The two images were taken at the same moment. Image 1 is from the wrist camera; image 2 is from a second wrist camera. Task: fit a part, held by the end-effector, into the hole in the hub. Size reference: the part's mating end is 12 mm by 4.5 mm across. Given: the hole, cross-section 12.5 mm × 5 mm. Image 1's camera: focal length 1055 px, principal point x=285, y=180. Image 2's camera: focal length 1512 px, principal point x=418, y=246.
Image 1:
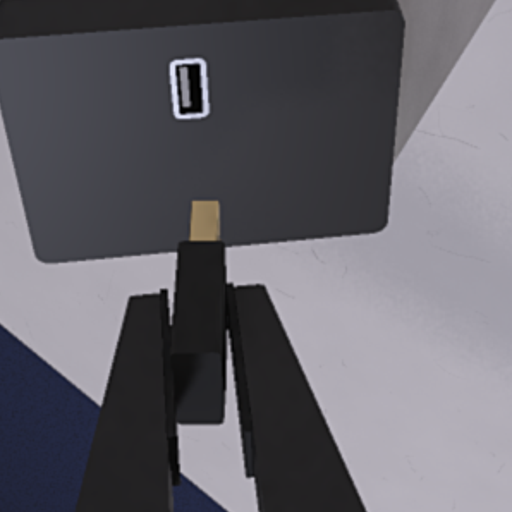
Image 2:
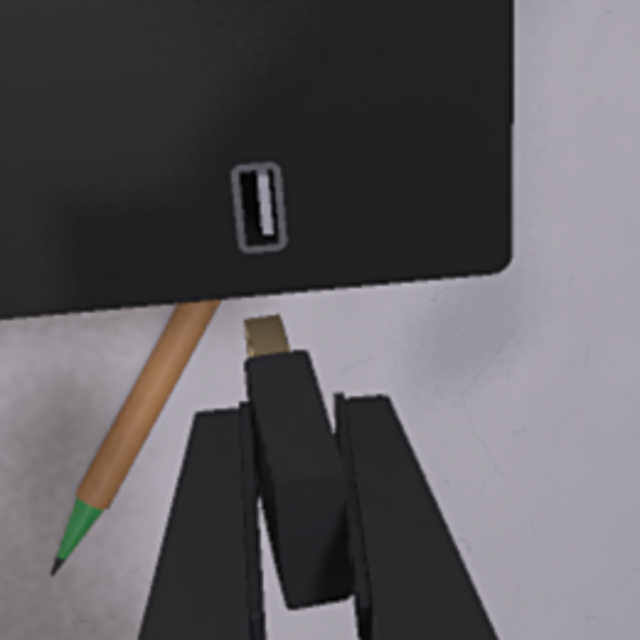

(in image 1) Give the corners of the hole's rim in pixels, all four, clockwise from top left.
x=174, y=64, x=200, y=62, x=204, y=113, x=179, y=115
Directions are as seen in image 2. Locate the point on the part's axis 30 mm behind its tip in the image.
x=307, y=515
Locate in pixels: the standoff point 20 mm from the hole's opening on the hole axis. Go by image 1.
x=196, y=155
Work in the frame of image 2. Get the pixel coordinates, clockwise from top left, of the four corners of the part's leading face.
x=243, y=318, x=280, y=312, x=286, y=393, x=250, y=398
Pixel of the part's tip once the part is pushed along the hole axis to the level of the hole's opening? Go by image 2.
x=255, y=205
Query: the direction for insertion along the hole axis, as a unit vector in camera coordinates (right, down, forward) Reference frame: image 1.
[-0.13, -0.67, 0.73]
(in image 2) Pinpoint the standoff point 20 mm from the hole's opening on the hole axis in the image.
x=264, y=282
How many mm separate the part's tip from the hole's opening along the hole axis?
38 mm
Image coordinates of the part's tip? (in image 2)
x=265, y=356
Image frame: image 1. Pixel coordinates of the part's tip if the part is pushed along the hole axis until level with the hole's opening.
x=192, y=91
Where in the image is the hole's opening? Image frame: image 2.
x=259, y=208
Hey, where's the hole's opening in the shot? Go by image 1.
x=189, y=89
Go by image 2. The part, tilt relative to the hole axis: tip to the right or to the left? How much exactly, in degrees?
Left, 6°
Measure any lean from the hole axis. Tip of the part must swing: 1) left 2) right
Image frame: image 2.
2
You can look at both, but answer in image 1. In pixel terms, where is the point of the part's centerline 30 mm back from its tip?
x=199, y=365
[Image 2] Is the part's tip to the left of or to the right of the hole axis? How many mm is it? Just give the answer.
Left, 1 mm
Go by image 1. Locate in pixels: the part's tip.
x=206, y=225
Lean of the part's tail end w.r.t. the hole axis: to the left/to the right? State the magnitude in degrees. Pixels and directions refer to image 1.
Left, 6°
